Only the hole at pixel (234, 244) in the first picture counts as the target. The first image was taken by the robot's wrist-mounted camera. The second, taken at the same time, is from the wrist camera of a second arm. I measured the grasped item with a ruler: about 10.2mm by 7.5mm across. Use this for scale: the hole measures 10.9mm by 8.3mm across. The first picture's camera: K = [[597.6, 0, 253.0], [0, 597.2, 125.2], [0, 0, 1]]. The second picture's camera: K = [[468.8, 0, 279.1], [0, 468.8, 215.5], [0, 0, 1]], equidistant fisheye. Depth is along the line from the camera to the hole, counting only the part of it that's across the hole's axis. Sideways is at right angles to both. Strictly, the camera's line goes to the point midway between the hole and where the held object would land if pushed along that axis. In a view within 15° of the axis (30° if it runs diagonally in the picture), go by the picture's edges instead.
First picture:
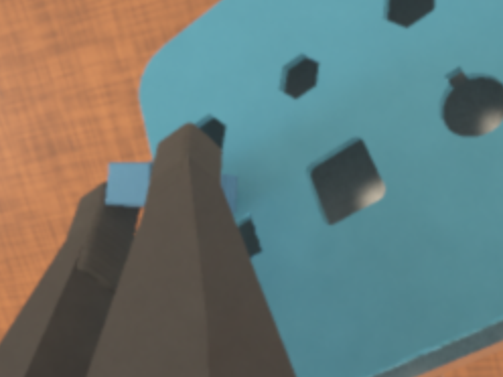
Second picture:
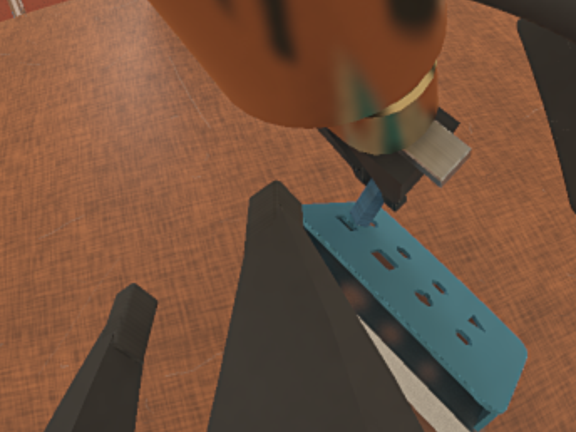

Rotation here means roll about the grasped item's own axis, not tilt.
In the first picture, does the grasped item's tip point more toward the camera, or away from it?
away
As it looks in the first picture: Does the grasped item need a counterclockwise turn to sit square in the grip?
yes
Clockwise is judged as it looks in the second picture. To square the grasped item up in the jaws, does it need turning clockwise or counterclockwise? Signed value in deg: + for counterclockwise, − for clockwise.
29
